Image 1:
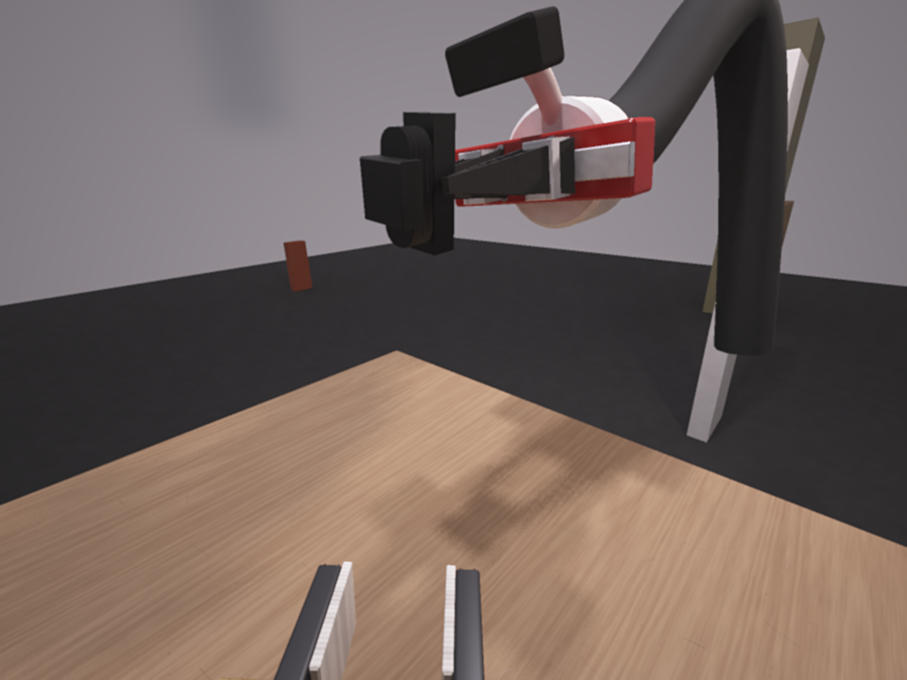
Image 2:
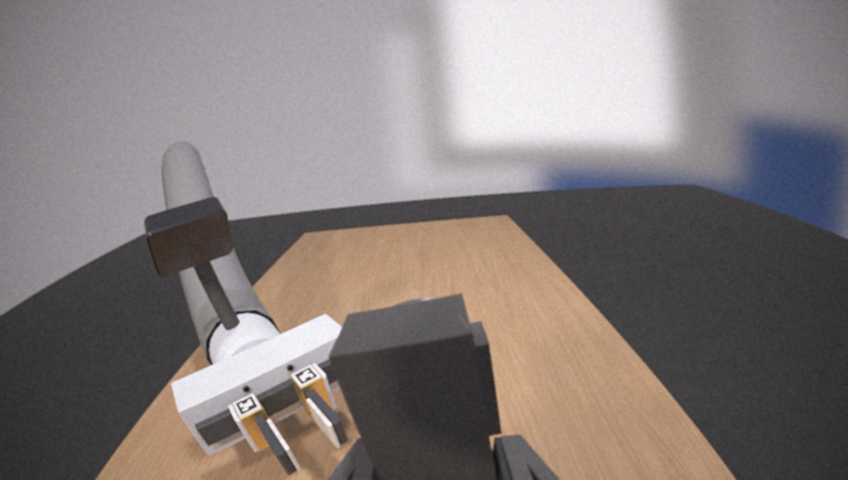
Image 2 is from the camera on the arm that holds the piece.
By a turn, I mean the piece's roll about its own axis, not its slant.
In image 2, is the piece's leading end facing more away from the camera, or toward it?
Away
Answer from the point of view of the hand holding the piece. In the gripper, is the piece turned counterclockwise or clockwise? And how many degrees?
Counterclockwise, 10.9°
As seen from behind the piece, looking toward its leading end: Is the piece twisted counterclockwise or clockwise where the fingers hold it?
Counterclockwise
